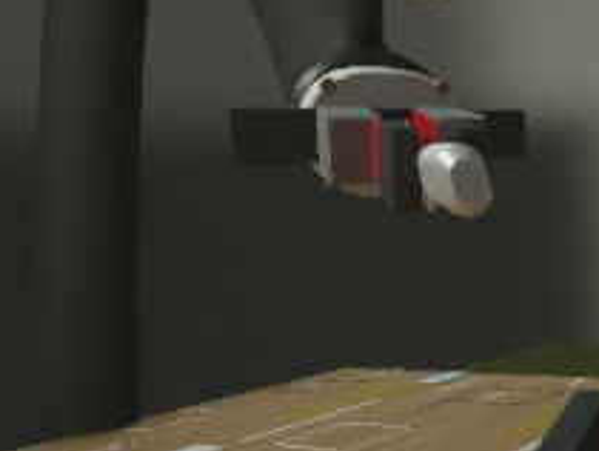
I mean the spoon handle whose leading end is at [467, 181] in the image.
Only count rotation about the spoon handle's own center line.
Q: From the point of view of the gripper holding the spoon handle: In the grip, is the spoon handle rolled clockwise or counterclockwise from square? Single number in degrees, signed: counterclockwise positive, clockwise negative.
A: -13
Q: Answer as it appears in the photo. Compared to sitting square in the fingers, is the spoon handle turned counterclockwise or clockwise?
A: Counterclockwise
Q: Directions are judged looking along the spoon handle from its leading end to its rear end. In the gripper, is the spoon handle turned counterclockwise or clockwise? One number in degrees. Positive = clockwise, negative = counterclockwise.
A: -13
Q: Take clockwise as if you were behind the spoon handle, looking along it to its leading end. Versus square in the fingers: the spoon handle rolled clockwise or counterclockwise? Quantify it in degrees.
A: Clockwise, 13 deg
